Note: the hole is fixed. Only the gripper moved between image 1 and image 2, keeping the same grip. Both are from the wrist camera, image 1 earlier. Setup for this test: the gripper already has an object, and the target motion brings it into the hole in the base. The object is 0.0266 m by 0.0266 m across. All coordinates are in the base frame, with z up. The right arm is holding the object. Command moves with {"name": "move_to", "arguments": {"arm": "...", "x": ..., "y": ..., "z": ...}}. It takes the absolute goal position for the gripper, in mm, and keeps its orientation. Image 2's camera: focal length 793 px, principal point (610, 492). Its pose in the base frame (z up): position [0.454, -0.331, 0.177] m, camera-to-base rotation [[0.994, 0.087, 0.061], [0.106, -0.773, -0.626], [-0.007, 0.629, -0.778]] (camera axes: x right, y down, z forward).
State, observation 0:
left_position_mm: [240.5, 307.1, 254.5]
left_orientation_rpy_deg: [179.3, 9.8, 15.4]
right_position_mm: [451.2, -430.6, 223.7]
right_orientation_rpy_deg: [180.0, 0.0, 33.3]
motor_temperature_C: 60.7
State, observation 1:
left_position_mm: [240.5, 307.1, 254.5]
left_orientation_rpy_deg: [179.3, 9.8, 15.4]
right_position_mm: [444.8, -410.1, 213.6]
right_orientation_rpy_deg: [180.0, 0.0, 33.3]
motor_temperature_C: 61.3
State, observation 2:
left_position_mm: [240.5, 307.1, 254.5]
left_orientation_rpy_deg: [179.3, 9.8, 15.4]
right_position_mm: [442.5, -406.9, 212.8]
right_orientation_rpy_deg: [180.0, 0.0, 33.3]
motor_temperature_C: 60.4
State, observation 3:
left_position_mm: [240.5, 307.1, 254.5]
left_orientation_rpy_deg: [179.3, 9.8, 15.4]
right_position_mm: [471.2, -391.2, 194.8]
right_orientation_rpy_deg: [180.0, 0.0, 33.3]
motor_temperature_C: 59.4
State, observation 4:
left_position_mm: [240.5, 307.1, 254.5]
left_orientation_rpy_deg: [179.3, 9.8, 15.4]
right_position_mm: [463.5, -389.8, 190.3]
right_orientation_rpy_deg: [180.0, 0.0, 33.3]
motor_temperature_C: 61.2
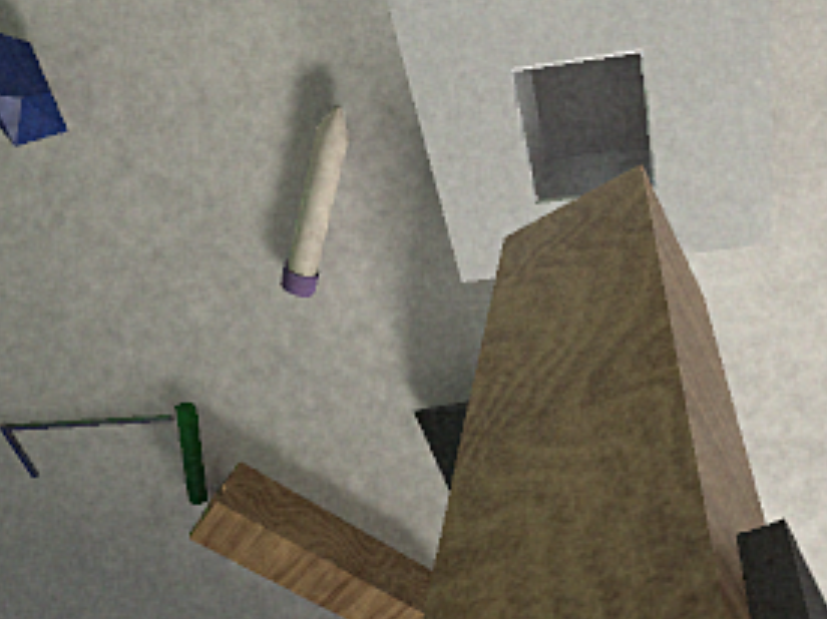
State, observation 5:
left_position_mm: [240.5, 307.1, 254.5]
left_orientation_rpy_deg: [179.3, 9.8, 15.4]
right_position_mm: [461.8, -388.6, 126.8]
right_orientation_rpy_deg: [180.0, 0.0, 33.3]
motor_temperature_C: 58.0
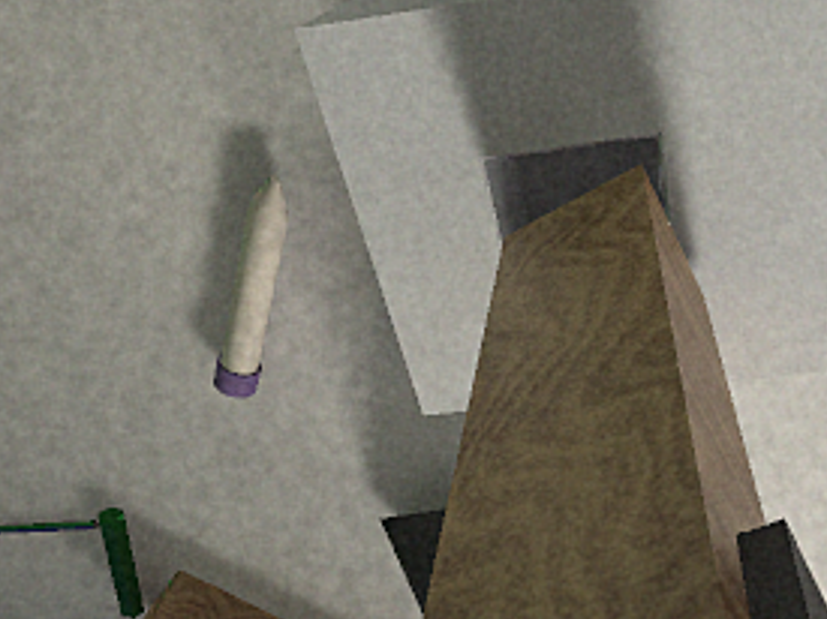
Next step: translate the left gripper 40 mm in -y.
{"name": "move_to", "arguments": {"arm": "left", "x": 240.5, "y": 267.1, "z": 254.5}}
